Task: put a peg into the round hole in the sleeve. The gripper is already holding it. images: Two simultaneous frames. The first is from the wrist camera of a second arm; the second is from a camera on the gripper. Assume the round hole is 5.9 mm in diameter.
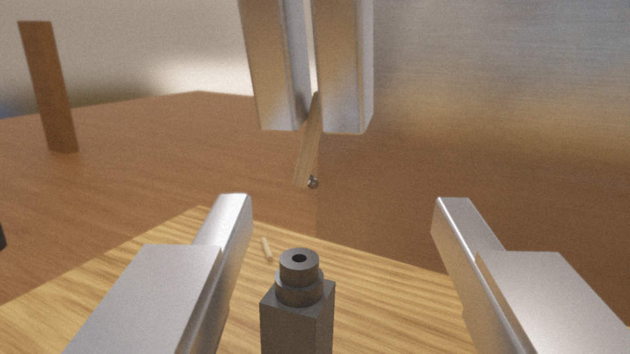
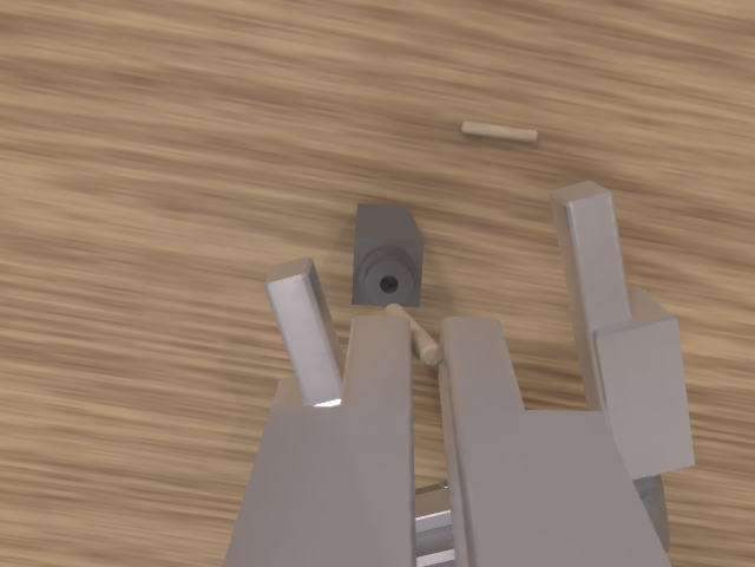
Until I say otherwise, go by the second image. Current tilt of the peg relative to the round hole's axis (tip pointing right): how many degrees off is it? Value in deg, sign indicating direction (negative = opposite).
-13

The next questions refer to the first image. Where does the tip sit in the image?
(299, 185)

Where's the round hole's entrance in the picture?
(299, 258)

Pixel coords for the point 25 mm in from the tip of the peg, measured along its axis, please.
(315, 120)

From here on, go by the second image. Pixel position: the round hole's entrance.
(389, 284)

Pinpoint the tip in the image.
(392, 312)

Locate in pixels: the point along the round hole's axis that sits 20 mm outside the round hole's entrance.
(391, 301)

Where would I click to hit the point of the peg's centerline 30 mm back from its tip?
(426, 349)

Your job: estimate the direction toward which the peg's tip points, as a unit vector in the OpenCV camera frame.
[-0.24, -0.24, 0.94]

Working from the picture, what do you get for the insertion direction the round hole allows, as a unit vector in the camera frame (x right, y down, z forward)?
[-0.02, -0.25, 0.97]

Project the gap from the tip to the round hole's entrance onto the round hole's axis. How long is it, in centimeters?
3.07 cm

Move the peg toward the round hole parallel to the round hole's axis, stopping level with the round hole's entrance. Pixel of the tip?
(388, 284)

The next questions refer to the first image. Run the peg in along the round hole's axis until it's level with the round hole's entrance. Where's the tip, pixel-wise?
(299, 258)

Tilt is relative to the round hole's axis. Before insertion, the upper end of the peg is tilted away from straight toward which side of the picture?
Right
